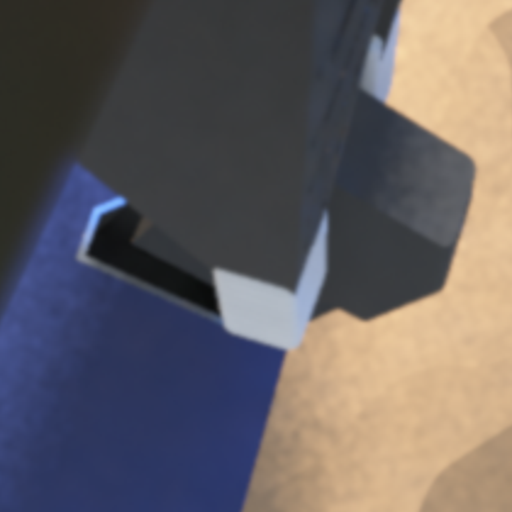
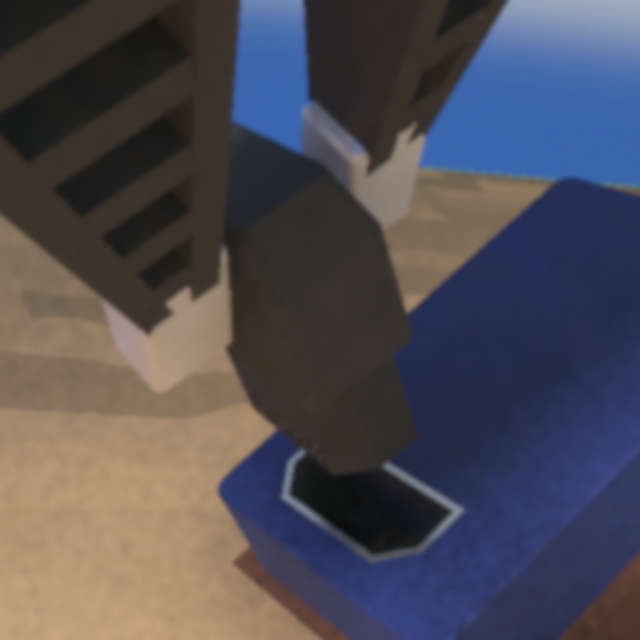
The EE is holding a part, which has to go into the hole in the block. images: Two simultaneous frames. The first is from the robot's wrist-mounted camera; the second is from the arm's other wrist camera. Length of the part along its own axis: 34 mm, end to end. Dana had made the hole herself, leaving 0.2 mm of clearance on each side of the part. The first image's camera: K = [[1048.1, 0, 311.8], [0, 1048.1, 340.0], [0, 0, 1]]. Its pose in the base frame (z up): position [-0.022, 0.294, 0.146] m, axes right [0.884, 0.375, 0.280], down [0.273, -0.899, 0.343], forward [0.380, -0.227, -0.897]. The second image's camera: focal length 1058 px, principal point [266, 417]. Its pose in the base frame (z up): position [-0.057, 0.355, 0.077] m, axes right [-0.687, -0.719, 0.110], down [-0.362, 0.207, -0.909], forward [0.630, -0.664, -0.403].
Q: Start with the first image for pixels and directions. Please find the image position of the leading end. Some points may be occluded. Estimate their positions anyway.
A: [229, 252]
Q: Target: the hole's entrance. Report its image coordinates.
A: [177, 258]
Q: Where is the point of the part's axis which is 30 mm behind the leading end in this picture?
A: [353, 168]
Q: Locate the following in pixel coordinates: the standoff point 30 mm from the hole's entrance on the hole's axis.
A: [294, 182]
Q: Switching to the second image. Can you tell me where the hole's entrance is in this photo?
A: [358, 496]
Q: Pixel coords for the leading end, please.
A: [324, 417]
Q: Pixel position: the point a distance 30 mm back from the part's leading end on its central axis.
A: [238, 202]
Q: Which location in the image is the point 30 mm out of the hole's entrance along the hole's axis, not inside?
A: [268, 308]
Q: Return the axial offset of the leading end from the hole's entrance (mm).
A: 11.2 mm
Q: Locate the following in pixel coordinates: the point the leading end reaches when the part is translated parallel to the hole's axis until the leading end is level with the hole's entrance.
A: [354, 480]
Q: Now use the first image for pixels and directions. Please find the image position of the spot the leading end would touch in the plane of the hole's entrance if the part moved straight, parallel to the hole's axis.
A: [190, 276]
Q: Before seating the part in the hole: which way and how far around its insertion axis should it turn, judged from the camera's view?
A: counterclockwise 4°
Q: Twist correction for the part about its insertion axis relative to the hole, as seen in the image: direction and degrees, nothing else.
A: counterclockwise 4°
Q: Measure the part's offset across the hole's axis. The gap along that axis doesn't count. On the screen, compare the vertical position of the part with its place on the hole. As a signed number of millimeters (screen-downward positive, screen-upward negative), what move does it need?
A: -2.0 mm
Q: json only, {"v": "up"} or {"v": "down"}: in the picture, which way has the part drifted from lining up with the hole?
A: {"v": "down"}
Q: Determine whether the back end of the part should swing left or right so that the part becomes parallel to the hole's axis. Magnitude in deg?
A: right, 3 degrees
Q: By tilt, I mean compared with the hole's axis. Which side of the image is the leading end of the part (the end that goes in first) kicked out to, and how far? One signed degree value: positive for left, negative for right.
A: -3°
